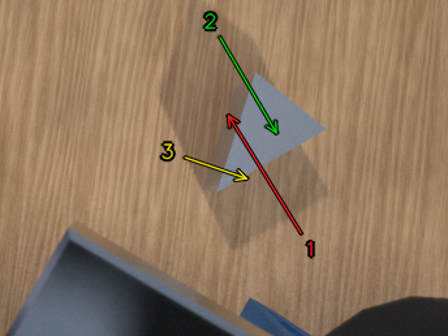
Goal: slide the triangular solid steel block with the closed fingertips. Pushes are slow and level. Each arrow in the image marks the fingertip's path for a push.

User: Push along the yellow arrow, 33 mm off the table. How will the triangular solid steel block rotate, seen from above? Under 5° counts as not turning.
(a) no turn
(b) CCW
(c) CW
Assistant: b
